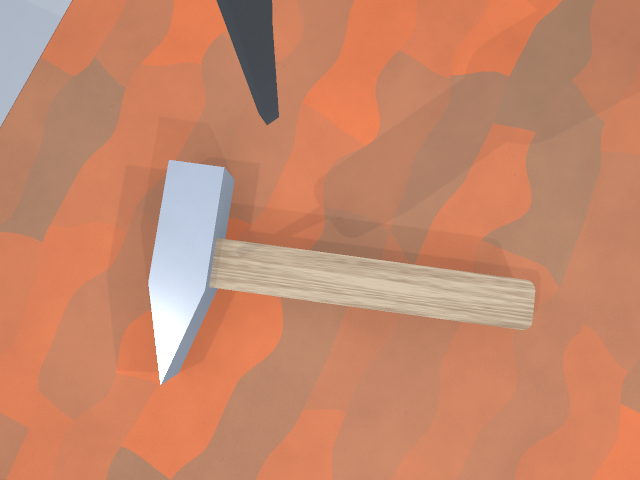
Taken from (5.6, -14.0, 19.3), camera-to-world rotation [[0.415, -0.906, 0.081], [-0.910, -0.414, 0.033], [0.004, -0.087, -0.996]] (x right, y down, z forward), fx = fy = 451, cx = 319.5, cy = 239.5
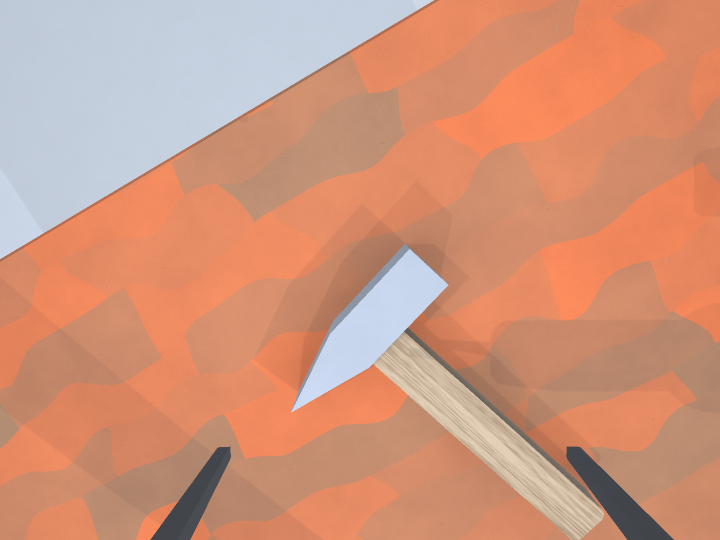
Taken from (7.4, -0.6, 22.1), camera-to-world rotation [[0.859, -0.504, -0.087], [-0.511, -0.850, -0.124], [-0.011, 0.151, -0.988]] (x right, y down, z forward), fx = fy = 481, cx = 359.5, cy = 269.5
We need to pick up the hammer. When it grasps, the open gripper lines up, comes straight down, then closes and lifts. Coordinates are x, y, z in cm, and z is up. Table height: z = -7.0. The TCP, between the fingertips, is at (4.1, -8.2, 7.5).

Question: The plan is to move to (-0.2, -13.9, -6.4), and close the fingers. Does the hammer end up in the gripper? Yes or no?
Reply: No

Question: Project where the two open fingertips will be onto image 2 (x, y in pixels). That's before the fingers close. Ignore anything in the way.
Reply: (283, 441) and (455, 441)

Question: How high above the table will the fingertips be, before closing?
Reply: 0.6 cm
